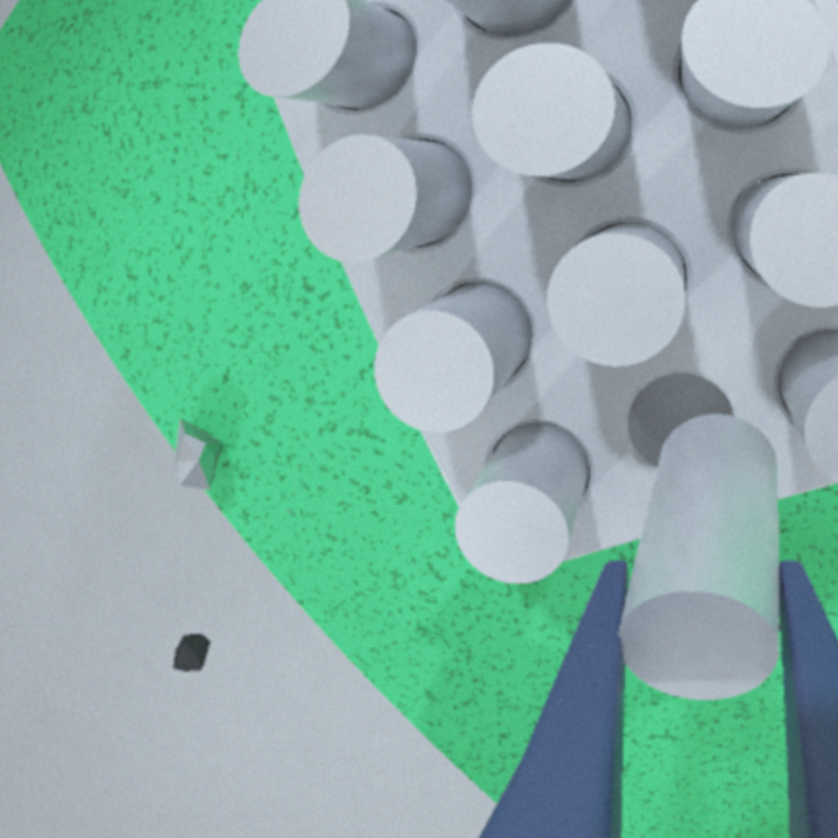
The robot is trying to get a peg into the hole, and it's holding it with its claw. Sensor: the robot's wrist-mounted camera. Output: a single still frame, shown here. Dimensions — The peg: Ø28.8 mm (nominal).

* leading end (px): (718,465)
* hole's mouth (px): (681,426)
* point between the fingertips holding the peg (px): (703,568)
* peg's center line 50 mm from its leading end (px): (702,609)
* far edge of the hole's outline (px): (685,475)
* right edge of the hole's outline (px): (735,422)
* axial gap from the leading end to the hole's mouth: 26.8 mm
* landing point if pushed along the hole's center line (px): (713,428)

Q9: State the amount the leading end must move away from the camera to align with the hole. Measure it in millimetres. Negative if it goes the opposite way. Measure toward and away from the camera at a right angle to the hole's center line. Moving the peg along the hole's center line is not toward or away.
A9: -1.3

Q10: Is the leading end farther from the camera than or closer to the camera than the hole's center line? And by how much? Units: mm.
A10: farther, 1.3 mm

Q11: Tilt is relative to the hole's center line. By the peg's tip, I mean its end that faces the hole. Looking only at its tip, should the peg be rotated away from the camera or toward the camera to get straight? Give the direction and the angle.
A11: Away from the camera, 8.9°

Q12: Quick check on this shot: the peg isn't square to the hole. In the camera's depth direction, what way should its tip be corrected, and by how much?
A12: Away from the camera, 8.9°

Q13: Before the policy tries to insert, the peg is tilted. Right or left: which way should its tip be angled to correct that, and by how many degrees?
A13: Left, 6.7 degrees

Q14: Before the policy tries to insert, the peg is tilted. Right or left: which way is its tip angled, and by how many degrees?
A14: Right, 6.7 degrees
